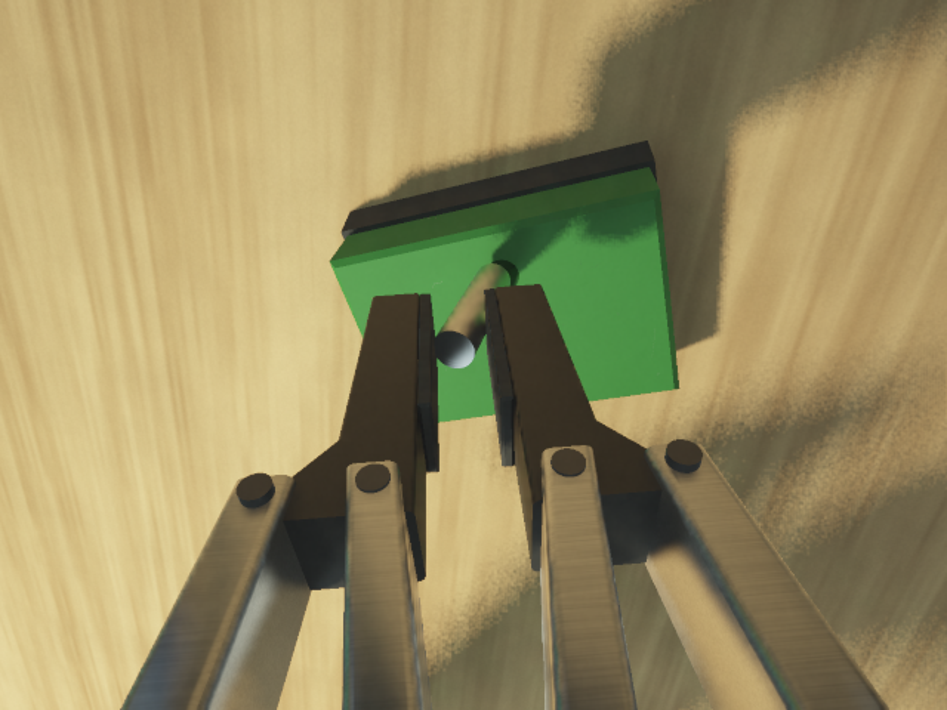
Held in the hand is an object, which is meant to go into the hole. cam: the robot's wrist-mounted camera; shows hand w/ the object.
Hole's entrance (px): (501, 275)
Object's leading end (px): (493, 280)
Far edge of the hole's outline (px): (499, 291)
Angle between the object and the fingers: 19°
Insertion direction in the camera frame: [0.11, -0.56, 0.82]
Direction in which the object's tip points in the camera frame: [0.26, -0.52, 0.81]
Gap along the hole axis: 6.0 mm
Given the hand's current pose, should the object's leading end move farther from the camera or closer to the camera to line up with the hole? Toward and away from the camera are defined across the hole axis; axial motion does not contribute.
Farther
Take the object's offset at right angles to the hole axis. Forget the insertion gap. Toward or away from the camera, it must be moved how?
Away from the camera
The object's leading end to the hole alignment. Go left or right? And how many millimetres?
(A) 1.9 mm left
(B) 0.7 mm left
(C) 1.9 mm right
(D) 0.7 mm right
C
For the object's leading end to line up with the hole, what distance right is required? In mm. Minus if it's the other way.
1.9
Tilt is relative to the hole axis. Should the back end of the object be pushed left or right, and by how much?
Right, 9°
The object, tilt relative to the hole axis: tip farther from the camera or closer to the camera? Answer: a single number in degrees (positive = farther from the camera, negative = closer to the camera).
1
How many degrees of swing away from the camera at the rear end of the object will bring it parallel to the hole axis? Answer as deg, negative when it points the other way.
1
